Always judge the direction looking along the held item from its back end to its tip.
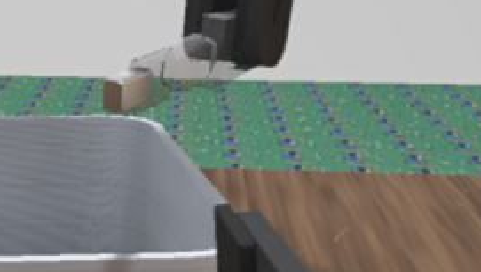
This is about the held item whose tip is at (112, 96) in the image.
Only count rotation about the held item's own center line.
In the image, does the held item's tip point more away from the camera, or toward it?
Toward
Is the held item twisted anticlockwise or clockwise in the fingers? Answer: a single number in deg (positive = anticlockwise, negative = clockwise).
4.4
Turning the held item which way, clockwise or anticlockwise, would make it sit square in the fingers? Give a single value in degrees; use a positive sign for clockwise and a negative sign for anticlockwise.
4.4
